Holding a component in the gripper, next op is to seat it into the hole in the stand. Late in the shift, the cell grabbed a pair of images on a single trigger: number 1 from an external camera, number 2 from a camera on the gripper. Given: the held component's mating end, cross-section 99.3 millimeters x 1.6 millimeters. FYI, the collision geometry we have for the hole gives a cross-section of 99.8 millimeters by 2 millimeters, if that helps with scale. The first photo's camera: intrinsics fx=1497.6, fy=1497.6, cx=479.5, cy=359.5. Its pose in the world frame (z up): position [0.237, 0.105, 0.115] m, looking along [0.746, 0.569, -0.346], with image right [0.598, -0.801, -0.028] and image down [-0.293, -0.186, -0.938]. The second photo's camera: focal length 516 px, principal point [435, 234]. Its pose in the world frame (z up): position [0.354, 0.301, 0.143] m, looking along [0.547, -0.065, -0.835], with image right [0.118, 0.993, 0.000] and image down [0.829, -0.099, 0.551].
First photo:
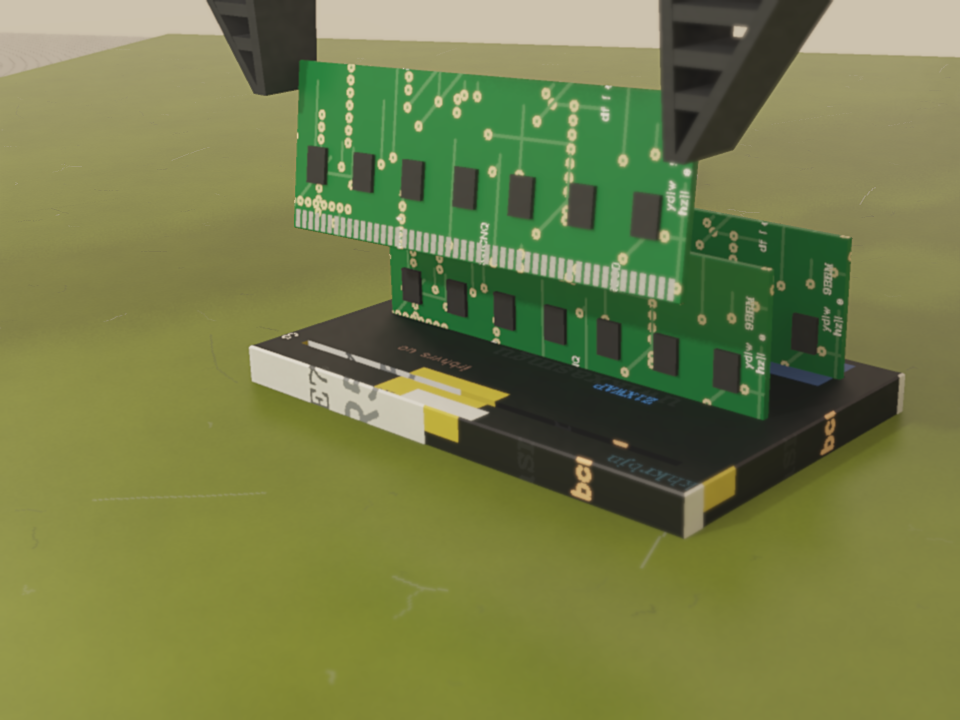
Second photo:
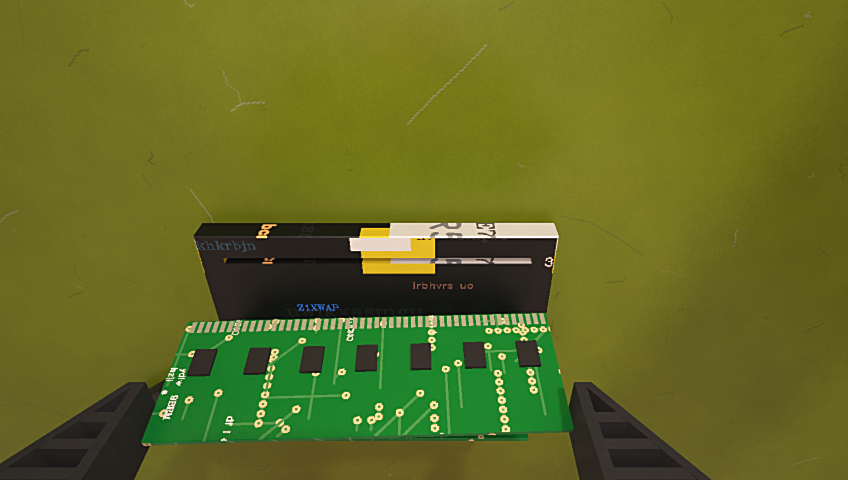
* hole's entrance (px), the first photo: [471, 396]
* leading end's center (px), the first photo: [467, 261]
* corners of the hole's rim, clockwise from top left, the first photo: [307, 345], [314, 342], [673, 459], [666, 462]
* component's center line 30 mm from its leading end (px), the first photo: [476, 99]
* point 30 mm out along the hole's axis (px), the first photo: [466, 247]
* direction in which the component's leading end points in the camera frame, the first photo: [-0.06, 0.98, 0.21]
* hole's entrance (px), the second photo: [378, 260]
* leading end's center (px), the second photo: [369, 318]
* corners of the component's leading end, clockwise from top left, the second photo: [198, 321], [536, 312], [535, 316], [199, 324]
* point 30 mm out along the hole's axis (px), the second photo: [367, 325]
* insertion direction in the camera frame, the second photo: [0.00, -0.55, 0.83]
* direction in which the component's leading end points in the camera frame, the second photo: [-0.03, -0.68, 0.73]
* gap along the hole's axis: 27.2 mm
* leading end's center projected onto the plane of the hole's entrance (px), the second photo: [378, 260]
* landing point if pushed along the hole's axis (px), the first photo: [471, 396]
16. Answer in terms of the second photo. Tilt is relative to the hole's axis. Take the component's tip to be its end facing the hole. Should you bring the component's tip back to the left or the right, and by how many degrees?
The right, 4°
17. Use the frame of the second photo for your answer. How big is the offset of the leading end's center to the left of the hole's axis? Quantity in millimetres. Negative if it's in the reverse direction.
0.0
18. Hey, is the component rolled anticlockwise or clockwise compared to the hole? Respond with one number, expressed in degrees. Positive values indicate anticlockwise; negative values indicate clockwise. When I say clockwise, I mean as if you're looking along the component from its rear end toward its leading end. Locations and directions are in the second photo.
0
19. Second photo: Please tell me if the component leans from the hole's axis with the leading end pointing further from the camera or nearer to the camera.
nearer
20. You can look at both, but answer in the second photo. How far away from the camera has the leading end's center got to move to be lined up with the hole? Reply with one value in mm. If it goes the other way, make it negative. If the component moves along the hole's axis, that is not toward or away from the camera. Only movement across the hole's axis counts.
-0.1
